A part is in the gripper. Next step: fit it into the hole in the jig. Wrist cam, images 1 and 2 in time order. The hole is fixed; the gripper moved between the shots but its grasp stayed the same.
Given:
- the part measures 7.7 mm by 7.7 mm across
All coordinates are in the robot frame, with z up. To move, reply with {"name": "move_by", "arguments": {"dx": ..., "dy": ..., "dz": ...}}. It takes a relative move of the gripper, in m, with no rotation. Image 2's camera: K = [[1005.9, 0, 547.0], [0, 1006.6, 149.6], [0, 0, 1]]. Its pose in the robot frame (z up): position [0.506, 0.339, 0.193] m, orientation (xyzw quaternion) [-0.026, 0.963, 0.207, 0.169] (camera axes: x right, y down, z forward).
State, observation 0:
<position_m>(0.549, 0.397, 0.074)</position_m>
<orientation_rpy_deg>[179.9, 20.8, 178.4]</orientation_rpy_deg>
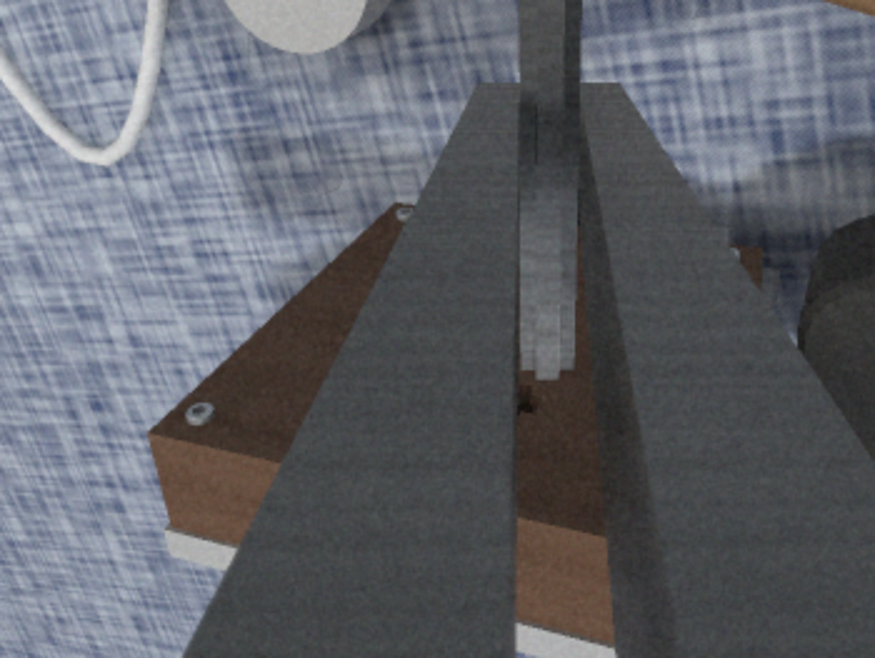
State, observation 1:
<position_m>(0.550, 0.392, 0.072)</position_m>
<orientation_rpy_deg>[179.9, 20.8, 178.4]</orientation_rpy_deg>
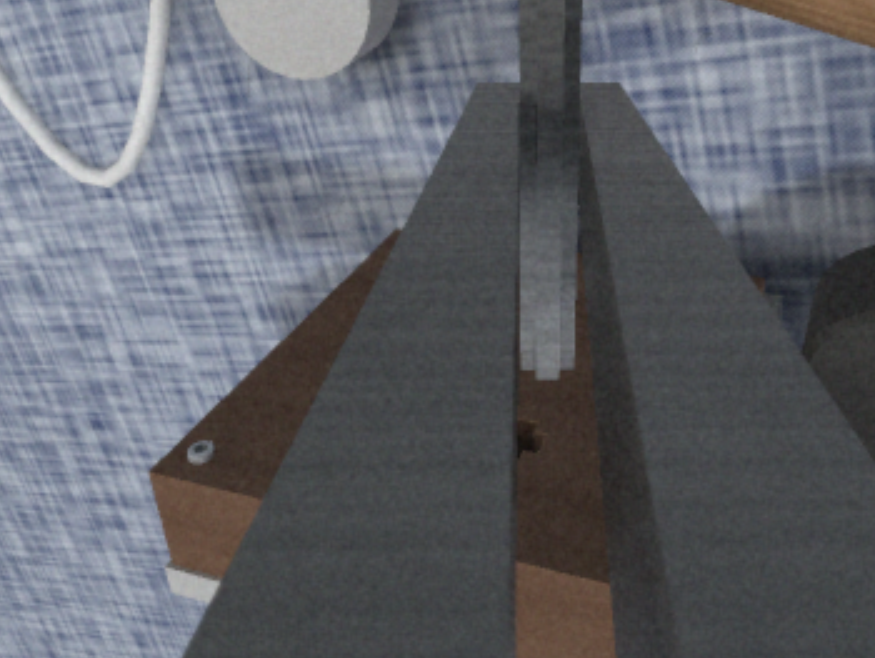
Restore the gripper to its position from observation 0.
{"name": "move_by", "arguments": {"dx": -0.001, "dy": 0.005, "dz": 0.002}}
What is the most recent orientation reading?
[179.9, 20.8, 178.4]
